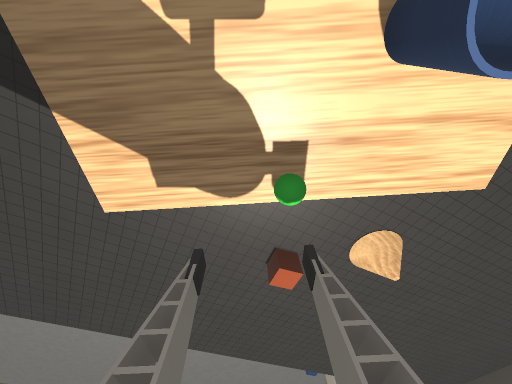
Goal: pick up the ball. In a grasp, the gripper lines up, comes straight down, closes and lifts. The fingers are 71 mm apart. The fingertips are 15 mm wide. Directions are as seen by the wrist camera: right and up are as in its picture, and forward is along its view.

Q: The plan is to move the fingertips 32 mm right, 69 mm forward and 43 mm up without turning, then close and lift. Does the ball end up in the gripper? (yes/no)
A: yes

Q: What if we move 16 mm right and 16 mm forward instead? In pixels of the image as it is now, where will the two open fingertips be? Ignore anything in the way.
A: (229, 250) and (318, 247)

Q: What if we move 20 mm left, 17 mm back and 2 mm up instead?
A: (166, 263) and (277, 258)

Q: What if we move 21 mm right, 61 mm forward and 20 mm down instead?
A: (240, 257) and (309, 254)

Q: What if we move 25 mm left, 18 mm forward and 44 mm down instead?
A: (180, 304) and (267, 300)
